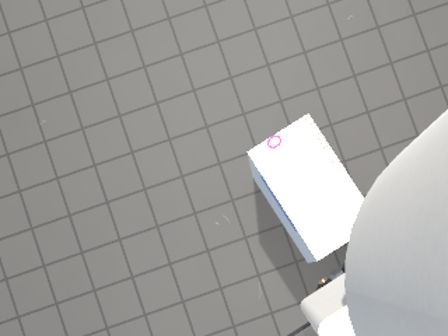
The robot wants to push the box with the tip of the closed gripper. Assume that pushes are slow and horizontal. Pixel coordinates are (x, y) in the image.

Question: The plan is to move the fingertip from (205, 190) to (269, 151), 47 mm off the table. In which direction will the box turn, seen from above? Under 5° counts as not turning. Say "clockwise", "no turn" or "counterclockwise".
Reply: clockwise
